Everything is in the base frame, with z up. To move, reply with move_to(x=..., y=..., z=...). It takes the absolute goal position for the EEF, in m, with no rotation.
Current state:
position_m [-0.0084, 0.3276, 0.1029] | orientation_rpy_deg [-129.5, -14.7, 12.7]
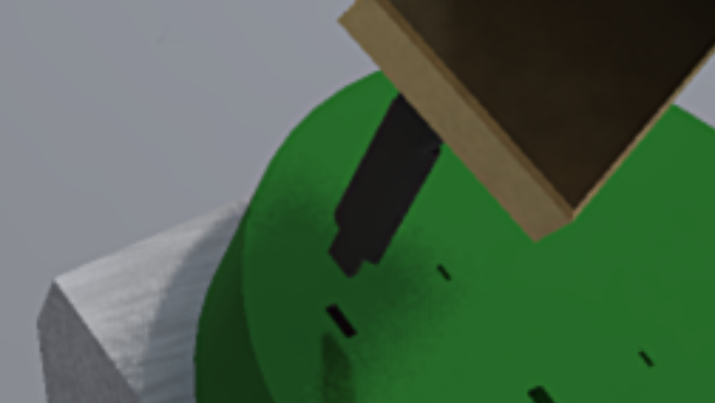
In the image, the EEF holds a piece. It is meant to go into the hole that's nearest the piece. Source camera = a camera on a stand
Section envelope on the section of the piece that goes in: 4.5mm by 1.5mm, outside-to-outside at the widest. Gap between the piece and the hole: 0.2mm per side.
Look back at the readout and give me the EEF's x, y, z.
[-0.0084, 0.3276, 0.1029]
